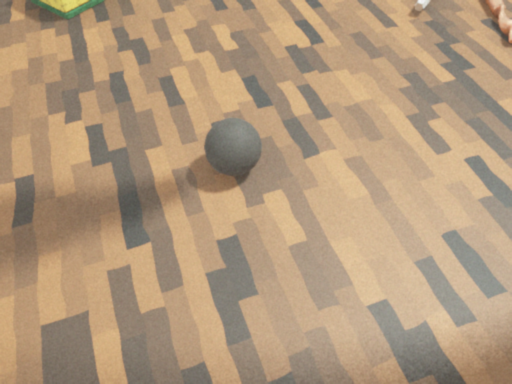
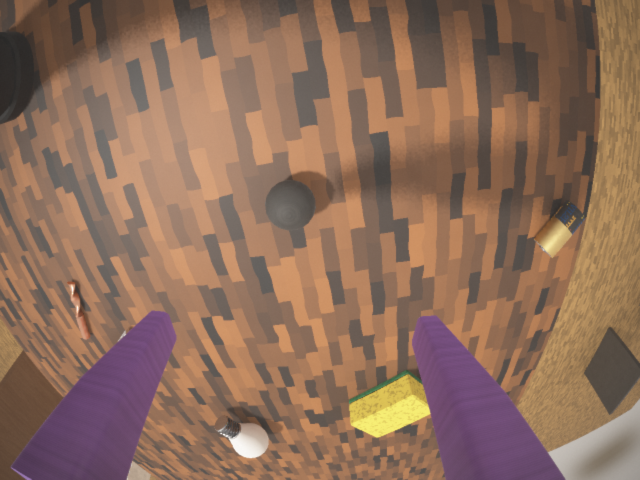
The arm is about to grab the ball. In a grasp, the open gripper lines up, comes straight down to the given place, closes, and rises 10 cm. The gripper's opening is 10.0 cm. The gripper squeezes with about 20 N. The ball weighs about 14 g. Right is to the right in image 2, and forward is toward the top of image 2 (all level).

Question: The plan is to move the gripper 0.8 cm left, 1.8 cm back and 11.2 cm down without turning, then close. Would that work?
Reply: No.

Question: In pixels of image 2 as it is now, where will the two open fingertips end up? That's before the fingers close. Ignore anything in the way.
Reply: (223, 236) and (360, 237)
